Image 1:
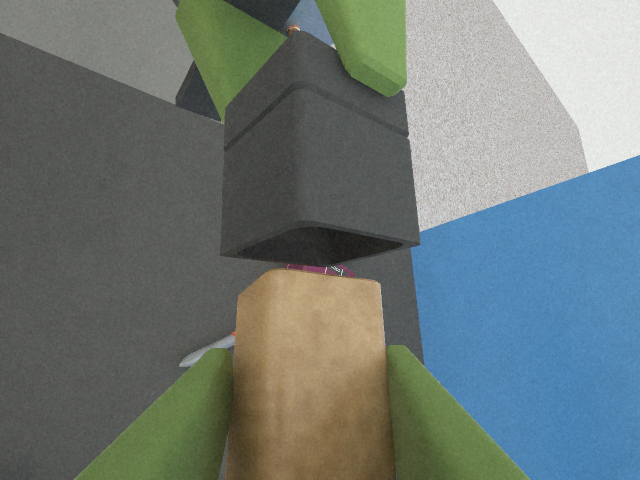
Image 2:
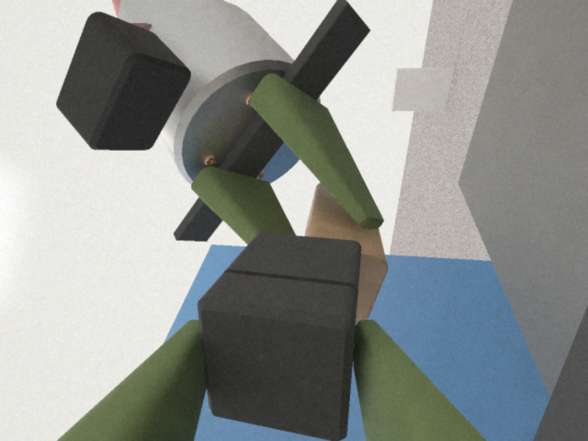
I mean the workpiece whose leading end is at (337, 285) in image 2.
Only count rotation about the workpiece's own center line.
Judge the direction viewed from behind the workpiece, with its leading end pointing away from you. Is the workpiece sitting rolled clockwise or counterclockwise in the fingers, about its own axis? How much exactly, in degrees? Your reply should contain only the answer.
Clockwise, 27 deg
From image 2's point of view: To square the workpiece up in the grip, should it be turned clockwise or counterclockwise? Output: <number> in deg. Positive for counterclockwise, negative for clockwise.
-27
